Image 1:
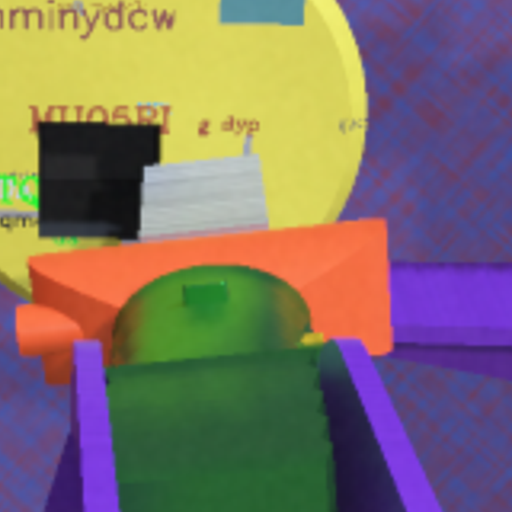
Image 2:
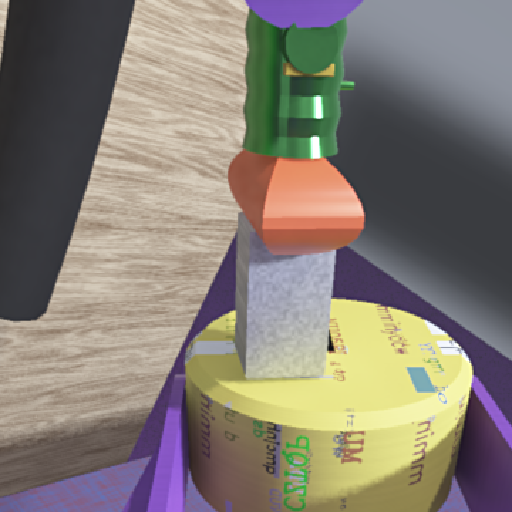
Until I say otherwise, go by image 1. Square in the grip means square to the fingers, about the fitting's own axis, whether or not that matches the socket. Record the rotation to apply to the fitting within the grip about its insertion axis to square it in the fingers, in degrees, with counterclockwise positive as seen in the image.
-8°
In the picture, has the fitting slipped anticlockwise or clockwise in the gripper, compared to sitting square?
anticlockwise
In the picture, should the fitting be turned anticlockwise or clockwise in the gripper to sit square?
clockwise
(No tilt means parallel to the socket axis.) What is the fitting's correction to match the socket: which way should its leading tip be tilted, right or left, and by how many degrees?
Left, 3 degrees
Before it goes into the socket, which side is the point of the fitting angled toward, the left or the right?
It's angled toward the right.
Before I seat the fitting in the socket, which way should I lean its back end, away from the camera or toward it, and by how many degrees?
Away from the camera, by 2 degrees.
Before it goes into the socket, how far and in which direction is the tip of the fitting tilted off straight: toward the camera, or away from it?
2° away from the camera
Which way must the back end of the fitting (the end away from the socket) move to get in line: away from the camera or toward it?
Away from the camera
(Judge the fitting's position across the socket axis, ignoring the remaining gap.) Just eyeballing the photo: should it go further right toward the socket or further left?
It should go further left.
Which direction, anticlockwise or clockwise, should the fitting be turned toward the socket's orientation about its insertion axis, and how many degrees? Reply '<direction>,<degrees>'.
clockwise,8
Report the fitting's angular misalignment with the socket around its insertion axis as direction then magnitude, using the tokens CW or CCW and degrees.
CCW 8
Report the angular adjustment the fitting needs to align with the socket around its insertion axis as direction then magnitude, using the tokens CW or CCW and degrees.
CW 8
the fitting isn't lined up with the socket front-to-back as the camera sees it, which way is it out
back, away from the camera
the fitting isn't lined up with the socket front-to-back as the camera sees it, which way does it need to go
forward, toward the camera
